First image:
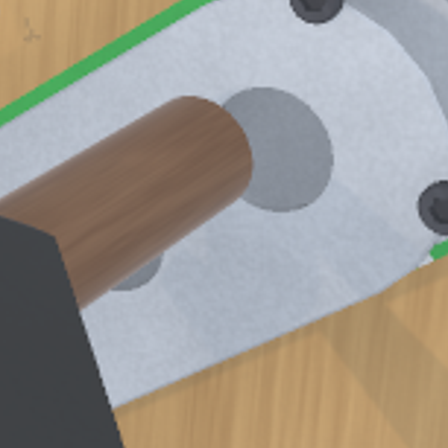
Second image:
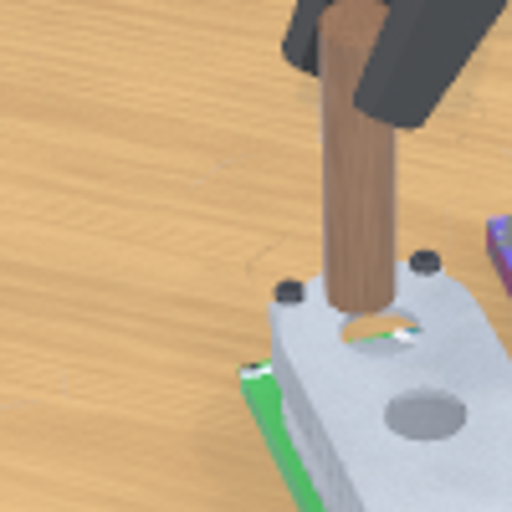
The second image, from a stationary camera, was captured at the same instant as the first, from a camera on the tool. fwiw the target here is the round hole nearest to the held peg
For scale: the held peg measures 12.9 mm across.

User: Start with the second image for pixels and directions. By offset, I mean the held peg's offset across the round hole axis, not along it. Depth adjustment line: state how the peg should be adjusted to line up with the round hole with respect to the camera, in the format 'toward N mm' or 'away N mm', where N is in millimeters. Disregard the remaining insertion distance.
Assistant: away 3 mm

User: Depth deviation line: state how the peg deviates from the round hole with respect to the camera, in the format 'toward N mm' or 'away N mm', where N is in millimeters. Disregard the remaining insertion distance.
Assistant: toward 3 mm

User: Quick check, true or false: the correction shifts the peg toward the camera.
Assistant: False

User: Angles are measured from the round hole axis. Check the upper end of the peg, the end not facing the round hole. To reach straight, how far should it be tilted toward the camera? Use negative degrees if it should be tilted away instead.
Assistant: -4°

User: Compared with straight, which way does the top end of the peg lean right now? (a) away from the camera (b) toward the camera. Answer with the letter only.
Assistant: b

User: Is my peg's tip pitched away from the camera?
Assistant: Yes.

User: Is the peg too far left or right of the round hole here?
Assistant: left
